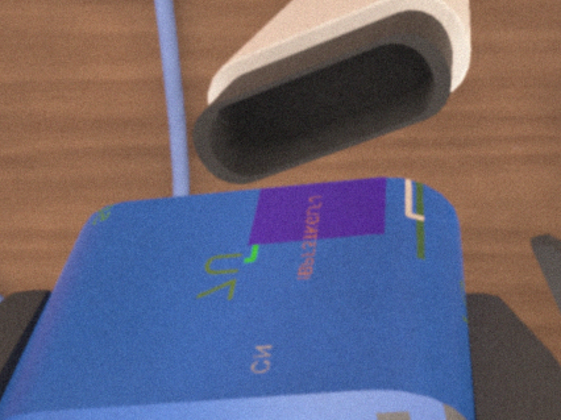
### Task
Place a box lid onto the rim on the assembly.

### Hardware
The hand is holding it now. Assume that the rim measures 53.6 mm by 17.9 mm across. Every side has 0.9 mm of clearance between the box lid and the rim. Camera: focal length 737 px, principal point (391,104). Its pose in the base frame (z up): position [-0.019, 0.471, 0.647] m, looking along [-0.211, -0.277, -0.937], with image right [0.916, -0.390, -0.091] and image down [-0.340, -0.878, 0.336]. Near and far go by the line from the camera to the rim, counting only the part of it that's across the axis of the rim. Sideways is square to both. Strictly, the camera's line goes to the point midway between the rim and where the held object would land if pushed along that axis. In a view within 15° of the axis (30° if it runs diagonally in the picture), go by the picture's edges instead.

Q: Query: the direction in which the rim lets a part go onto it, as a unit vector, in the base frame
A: [0.00, 0.00, -1.00]
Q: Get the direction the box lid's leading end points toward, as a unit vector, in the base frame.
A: [0.06, 0.31, -0.95]
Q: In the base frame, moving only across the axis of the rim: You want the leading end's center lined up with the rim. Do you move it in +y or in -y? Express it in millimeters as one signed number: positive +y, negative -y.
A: 7.8
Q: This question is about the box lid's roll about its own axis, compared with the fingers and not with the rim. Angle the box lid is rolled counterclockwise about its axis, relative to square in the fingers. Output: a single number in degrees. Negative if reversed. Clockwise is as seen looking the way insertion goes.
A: 7.7
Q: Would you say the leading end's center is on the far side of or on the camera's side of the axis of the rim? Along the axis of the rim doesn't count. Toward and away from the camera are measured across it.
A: far side
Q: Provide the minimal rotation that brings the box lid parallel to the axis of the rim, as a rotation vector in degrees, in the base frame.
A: [-18, 3, 0]
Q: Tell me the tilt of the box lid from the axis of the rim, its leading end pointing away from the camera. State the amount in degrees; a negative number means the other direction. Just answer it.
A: -14.2
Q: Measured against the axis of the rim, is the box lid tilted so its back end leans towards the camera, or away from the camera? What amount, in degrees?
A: away, 14.2°
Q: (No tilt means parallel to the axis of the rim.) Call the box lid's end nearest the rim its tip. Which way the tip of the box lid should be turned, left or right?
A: It should be turned to the right.
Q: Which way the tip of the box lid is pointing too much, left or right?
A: It points too much to the left.
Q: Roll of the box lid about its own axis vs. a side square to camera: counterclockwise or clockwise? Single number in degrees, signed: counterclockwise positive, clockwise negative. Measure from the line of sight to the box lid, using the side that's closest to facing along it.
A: 21.5
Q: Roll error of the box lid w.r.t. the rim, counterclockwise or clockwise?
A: clockwise
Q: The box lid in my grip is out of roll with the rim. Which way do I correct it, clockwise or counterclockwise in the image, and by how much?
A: Counterclockwise, by 15.7°.
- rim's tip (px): (318,112)
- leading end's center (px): (269,242)
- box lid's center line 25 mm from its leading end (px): (241,389)
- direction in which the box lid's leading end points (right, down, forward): [0.02, -0.61, 0.79]
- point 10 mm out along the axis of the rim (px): (307,131)
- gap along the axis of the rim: 33.5 mm
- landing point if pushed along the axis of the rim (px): (311,155)
